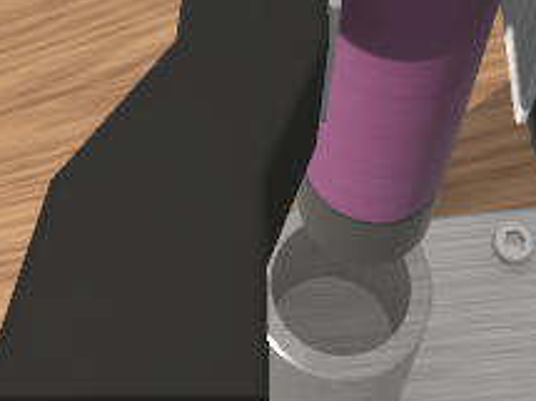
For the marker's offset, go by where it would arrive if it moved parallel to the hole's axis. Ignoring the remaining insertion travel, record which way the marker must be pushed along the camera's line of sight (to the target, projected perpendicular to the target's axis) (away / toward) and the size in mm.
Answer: Toward, 7 mm

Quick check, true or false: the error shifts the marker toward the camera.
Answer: False

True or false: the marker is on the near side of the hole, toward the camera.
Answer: False

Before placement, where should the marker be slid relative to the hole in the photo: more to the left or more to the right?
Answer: It should be slid more to the left.

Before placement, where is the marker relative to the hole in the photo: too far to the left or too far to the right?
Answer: It's too far to the right.

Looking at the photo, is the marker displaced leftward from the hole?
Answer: No
